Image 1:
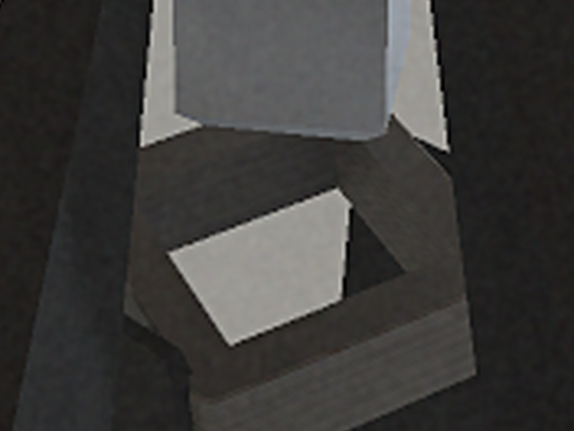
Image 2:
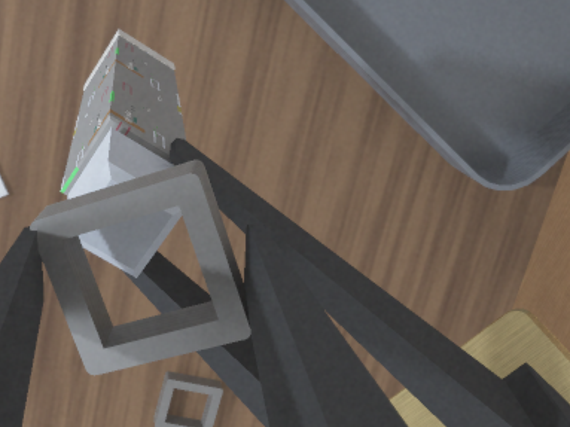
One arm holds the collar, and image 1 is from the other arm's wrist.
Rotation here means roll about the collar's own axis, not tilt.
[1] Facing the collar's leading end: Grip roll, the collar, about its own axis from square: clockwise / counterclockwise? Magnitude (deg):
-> clockwise, 19°
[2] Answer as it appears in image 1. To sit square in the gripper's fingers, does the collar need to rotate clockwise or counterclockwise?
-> counterclockwise
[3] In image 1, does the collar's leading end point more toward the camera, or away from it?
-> toward
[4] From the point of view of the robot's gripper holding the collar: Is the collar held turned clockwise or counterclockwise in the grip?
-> counterclockwise
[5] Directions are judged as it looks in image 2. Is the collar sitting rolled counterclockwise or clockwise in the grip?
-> counterclockwise
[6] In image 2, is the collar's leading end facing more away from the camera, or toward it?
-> away
